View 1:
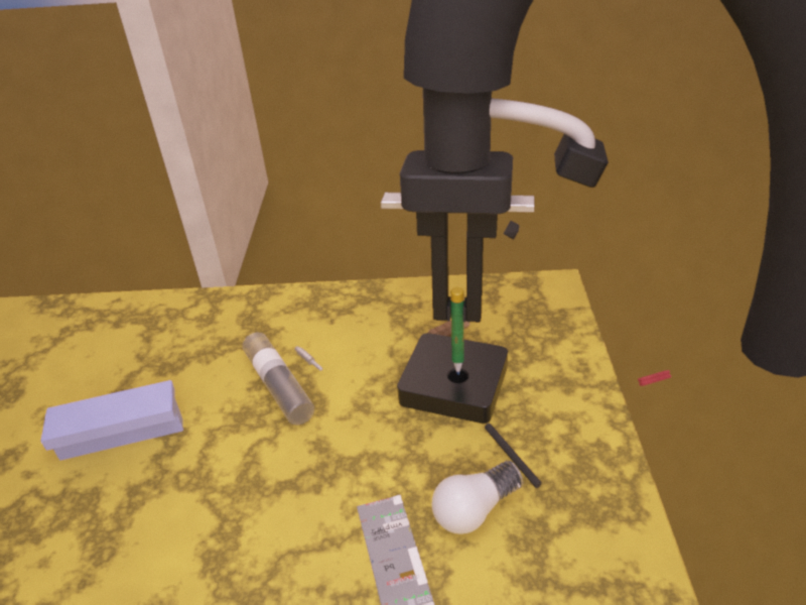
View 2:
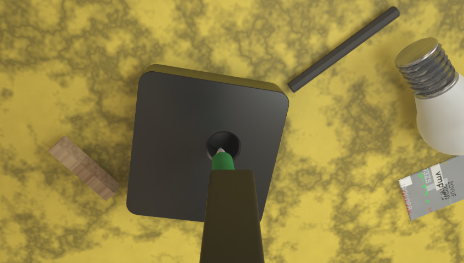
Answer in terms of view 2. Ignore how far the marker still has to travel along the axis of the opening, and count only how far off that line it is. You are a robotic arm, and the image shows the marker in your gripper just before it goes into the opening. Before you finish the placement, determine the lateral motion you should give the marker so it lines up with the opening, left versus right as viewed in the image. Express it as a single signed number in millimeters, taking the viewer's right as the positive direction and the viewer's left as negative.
+2.0 mm

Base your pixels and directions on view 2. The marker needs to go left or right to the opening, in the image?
Right

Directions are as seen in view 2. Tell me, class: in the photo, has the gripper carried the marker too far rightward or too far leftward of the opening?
It has carried it too far leftward.
